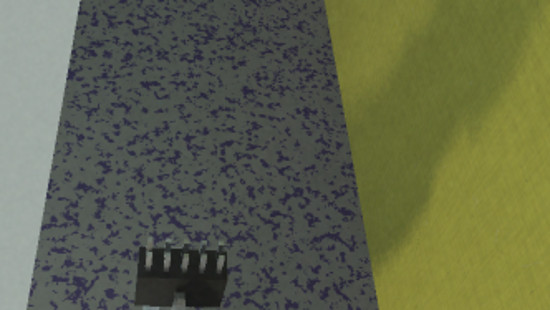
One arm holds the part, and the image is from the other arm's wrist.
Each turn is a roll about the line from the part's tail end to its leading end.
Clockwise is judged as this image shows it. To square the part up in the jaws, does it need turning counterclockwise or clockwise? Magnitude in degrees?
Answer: counterclockwise, 4°
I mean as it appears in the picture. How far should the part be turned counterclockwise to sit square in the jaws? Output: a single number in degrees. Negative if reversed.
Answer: 4
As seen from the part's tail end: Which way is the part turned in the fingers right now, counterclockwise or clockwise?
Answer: counterclockwise
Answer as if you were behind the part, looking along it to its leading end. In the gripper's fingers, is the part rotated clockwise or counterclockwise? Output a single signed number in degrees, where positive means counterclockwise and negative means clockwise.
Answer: 4
